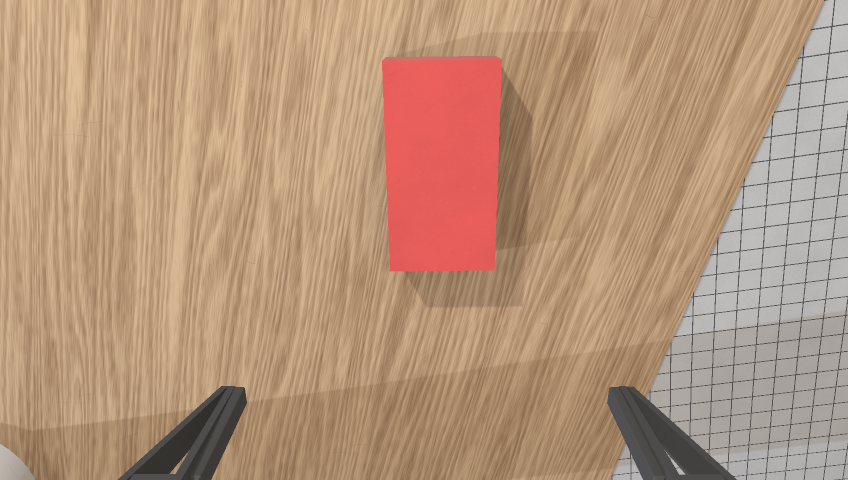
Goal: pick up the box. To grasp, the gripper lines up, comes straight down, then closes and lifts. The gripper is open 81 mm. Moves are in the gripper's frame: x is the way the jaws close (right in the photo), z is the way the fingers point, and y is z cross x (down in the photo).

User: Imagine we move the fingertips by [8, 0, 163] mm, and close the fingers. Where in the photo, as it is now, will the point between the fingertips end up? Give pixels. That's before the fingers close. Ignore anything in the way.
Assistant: [443, 190]

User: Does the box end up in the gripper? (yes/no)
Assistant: yes

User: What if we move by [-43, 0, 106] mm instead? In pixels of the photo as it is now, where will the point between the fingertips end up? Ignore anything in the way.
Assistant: [317, 230]

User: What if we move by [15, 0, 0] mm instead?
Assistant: [493, 394]

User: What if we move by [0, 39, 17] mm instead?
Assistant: [426, 474]

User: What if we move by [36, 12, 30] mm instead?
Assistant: [555, 364]

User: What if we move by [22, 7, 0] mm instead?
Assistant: [524, 419]

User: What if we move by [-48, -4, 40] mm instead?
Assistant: [260, 298]
